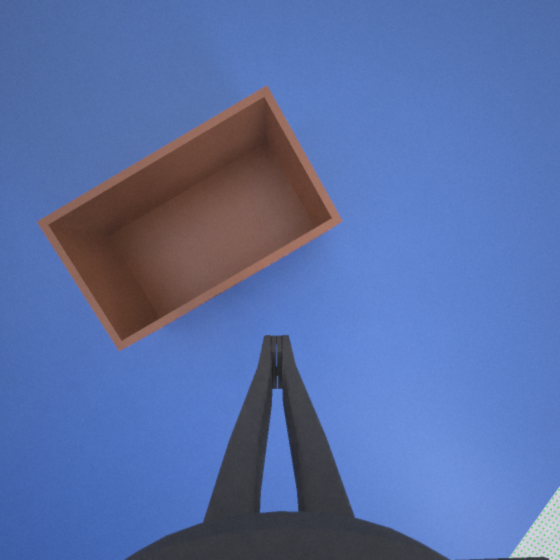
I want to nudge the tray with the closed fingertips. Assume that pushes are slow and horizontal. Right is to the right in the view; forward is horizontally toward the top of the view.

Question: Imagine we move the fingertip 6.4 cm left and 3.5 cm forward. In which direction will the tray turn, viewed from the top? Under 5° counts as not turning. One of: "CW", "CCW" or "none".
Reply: CW
